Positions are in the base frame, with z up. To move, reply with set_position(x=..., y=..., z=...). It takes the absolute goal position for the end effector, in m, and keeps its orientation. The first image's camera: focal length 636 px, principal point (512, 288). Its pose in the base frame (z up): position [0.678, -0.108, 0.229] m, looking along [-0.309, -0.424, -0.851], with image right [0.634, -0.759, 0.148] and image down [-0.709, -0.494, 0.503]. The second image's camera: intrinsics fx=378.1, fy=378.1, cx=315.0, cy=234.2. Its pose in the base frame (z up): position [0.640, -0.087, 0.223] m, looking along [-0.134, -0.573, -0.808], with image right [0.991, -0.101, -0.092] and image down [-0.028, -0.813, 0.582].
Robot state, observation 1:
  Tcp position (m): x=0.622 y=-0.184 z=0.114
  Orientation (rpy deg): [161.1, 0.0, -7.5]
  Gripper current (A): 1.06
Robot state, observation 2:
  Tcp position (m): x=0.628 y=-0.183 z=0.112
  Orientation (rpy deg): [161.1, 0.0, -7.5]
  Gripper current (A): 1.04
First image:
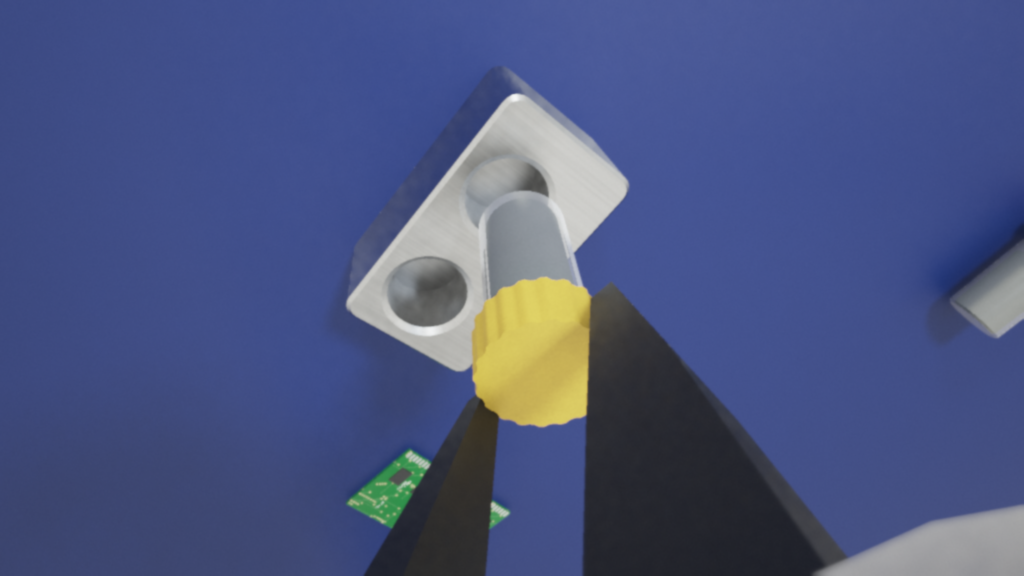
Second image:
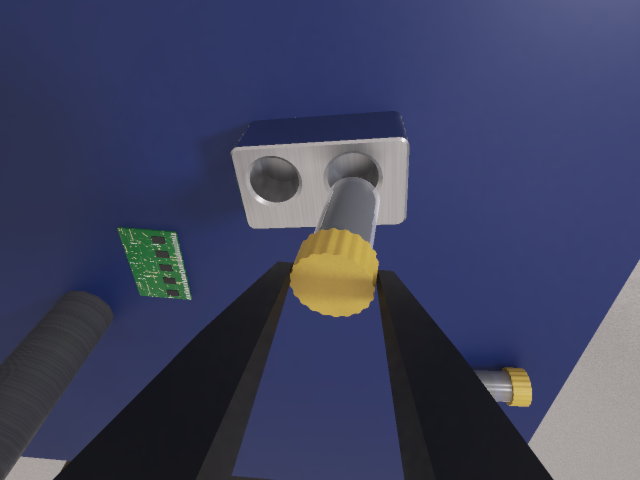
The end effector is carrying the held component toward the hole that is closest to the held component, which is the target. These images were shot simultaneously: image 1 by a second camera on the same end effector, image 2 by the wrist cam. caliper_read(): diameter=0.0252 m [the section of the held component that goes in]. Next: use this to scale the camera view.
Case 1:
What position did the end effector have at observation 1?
x=0.622 y=-0.184 z=0.114
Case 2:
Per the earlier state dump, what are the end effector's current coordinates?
x=0.628 y=-0.183 z=0.112
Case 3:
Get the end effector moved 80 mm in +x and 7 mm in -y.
set_position(x=0.708, y=-0.190, z=0.112)
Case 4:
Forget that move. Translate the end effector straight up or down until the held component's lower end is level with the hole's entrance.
set_position(x=0.628, y=-0.183, z=0.093)
